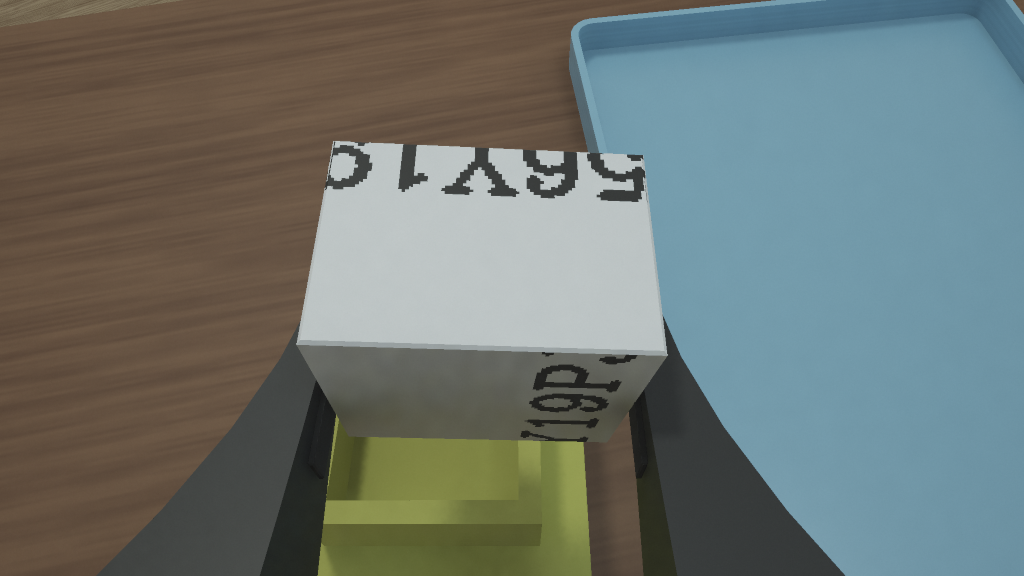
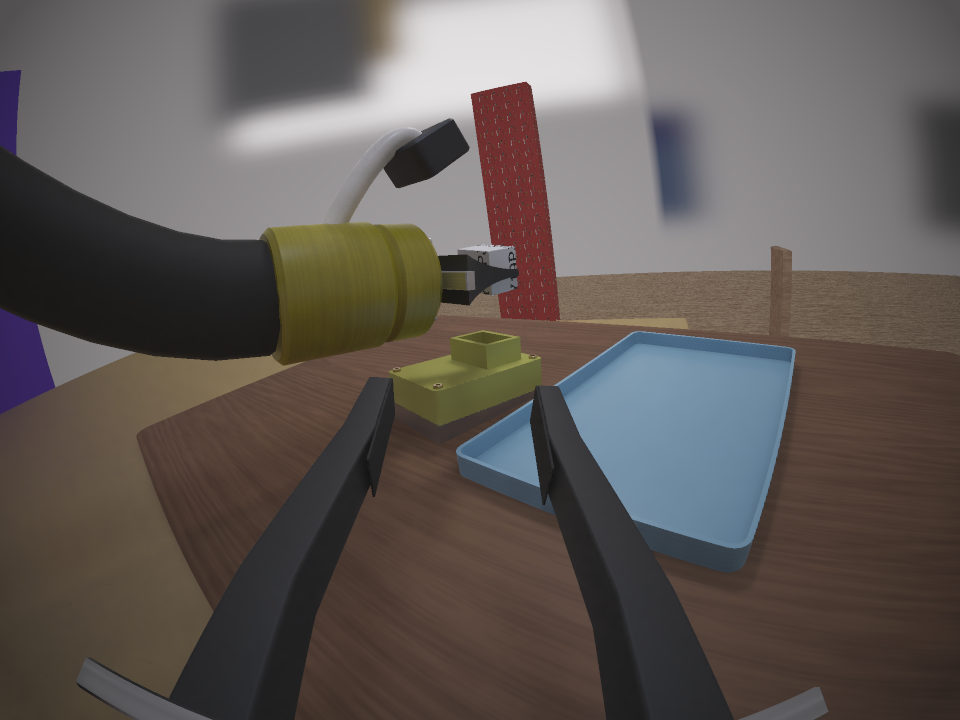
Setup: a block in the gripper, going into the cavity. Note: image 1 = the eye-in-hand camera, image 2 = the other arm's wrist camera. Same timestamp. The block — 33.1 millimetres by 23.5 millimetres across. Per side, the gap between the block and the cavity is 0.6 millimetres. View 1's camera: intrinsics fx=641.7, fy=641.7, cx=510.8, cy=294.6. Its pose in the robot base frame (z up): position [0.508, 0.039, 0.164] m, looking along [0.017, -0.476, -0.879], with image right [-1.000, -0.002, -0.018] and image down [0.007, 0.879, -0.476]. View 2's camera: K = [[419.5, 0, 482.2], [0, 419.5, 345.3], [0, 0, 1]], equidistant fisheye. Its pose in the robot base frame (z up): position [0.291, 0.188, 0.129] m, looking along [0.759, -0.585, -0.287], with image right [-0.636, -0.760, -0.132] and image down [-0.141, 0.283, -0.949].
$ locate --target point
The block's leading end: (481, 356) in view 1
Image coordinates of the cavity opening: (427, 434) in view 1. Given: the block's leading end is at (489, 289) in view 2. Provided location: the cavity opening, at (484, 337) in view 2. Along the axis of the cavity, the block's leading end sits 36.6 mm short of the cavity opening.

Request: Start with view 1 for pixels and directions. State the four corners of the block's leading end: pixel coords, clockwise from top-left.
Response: (369, 277), (596, 285), (606, 443), (349, 437)
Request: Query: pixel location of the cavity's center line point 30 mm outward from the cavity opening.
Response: (401, 359)
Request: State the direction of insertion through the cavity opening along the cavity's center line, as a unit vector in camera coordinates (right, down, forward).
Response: [0.02, 0.55, 0.83]
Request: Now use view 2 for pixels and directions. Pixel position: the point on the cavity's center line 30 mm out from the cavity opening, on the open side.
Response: (481, 297)
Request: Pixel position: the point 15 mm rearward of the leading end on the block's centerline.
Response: (487, 268)
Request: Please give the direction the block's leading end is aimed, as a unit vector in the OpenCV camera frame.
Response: [0.08, 0.93, 0.35]
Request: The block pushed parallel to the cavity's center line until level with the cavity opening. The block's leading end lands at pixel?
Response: (492, 340)
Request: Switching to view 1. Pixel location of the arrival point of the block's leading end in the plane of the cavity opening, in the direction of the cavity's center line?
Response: (492, 449)
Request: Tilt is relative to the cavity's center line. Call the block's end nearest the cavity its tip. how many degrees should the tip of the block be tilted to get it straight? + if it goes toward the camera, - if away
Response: +5.9°
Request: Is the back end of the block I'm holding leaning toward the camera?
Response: Yes.
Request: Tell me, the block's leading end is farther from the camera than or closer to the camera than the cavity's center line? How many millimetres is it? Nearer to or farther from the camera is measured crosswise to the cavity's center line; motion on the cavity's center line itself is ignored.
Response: 6 mm closer
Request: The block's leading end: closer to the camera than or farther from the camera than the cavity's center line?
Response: Closer
